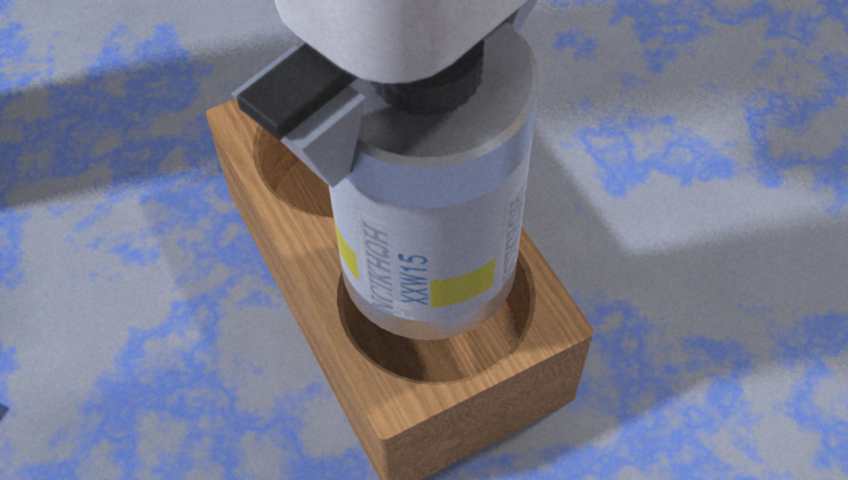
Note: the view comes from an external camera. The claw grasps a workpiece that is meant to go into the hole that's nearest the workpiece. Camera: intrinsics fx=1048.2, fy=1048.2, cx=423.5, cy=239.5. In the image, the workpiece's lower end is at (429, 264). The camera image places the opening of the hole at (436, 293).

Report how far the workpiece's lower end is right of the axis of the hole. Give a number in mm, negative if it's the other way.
-2.7
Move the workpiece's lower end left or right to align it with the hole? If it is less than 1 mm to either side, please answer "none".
Right
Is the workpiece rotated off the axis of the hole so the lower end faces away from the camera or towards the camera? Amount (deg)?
0°
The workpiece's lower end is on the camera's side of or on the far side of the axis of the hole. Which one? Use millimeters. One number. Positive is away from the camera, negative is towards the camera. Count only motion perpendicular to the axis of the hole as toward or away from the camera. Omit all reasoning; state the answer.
1.3
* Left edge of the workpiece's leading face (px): (348, 264)
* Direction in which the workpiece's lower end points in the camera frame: [0.01, 0.53, 0.85]
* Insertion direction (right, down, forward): [0.01, 0.53, 0.85]
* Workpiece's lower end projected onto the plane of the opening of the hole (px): (429, 290)
